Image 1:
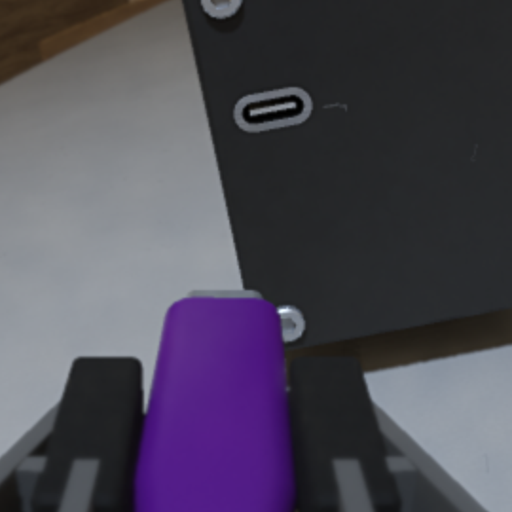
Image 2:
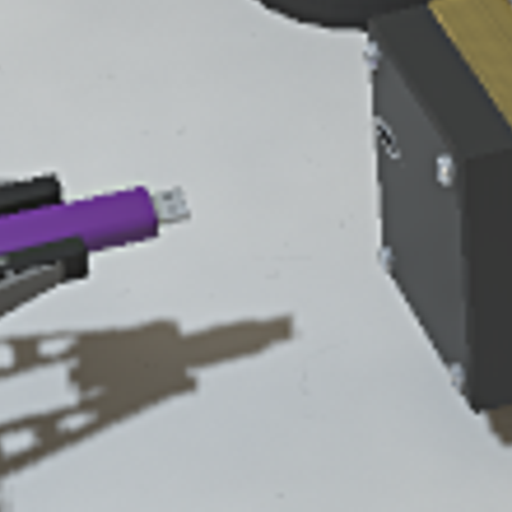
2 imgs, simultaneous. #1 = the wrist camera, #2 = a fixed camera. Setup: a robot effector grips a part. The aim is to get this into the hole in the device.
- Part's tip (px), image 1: [224, 300]
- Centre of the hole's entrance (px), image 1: [273, 109]
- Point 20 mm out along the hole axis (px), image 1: [282, 141]
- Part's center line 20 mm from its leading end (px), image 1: [219, 390]
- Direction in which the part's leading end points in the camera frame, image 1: [0.03, -0.41, 0.91]
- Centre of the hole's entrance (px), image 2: [387, 138]
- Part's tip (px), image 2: [185, 203]
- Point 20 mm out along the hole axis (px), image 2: [293, 162]
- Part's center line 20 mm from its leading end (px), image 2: [89, 225]
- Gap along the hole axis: 40 mm
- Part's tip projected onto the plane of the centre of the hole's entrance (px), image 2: [374, 156]
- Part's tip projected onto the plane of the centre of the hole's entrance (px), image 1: [222, 192]
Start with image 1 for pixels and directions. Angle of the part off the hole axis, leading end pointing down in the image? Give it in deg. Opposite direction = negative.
0
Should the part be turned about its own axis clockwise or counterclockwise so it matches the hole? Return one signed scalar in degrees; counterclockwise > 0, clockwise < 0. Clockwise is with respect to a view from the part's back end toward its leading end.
12
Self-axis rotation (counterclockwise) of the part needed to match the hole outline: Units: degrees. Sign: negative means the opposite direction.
12
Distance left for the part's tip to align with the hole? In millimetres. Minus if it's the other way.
-7
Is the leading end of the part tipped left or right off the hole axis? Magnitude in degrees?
2° right
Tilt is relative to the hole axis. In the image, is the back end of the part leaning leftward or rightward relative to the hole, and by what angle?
Leftward, 2°
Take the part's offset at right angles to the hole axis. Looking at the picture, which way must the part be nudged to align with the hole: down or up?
Up
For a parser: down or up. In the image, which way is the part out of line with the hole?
down
